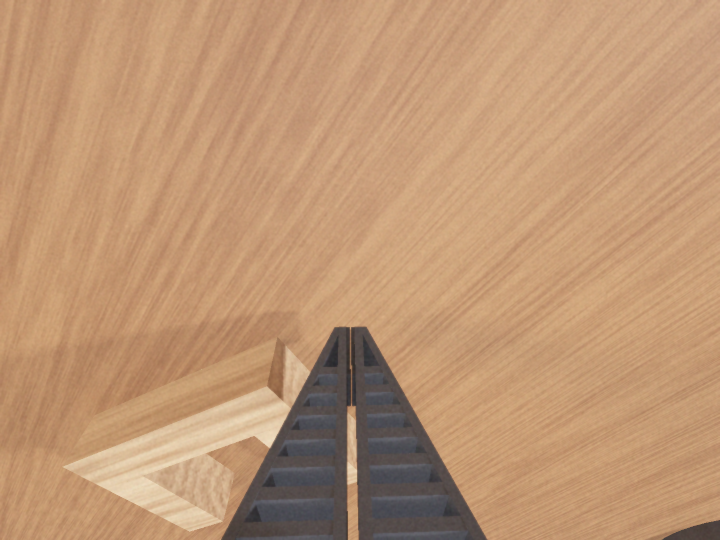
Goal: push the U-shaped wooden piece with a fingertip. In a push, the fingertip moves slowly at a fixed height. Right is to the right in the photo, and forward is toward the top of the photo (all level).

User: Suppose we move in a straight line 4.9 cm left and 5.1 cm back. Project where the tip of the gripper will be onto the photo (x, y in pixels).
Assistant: (240, 427)

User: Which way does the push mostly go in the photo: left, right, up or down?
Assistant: left

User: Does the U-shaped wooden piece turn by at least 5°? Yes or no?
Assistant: No

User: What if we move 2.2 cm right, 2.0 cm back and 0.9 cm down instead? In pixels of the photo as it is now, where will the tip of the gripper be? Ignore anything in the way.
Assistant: (403, 359)
